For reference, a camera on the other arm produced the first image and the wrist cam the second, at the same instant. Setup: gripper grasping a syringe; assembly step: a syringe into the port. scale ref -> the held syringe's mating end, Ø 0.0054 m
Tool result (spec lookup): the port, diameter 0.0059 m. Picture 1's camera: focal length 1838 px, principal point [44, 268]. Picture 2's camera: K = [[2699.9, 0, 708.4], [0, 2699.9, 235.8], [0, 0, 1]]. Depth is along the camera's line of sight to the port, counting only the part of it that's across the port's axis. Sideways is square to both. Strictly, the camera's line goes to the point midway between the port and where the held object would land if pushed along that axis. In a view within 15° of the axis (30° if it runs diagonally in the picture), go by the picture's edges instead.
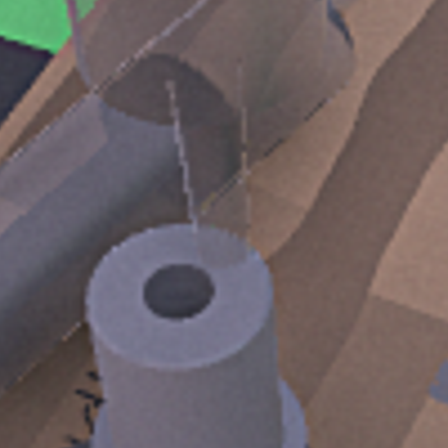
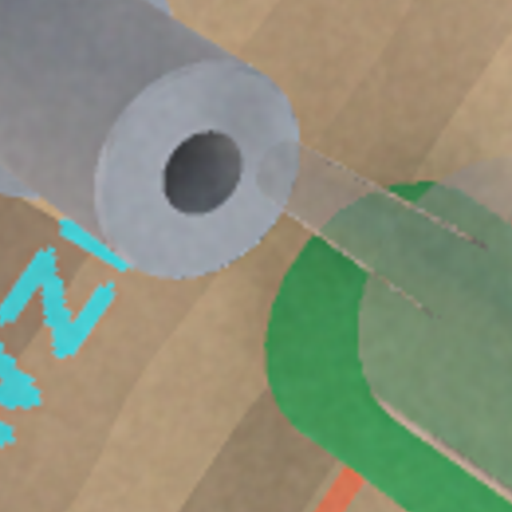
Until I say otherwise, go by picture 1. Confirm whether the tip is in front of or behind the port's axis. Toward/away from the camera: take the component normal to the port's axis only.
behind
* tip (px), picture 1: [223, 248]
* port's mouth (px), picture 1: [178, 291]
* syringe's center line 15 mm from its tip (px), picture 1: [208, 115]
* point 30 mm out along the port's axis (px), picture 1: [140, 19]
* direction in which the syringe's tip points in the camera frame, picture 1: [0.14, 0.65, 0.75]
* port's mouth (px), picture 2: [202, 173]
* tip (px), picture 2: [284, 171]
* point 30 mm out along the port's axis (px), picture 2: [463, 353]
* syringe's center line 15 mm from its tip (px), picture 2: [412, 251]
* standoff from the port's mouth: 3.4 mm
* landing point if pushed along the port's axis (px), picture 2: [258, 153]
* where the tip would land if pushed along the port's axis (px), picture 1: [226, 275]
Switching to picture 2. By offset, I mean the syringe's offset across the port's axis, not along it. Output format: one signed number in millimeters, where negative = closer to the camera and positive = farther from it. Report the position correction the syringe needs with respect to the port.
-2.8
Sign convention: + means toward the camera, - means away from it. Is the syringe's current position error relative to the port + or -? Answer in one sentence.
The error is -.
